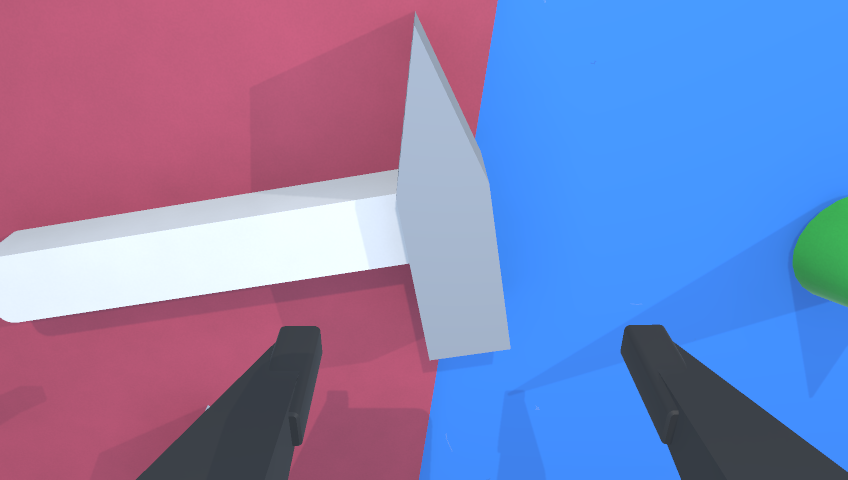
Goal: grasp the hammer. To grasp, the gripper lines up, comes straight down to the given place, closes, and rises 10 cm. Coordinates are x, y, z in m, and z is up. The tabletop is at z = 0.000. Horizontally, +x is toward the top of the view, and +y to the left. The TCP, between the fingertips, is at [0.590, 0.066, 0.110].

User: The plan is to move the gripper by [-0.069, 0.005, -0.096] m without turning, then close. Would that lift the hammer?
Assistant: No

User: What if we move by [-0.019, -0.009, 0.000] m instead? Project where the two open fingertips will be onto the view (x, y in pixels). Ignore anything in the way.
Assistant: [365, 407] and [646, 406]

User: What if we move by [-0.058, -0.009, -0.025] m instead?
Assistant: [377, 446] and [596, 445]

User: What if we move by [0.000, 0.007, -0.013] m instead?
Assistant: [301, 306] and [577, 305]

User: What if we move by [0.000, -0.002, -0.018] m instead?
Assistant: [341, 295] and [609, 294]

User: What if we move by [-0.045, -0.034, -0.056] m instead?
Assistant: [459, 347] and [655, 346]

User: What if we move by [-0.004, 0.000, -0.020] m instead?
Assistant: [334, 303] and [595, 302]

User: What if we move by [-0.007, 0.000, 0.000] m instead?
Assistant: [324, 367] and [616, 366]

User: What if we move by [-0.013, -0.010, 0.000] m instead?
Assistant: [368, 387] and [655, 386]
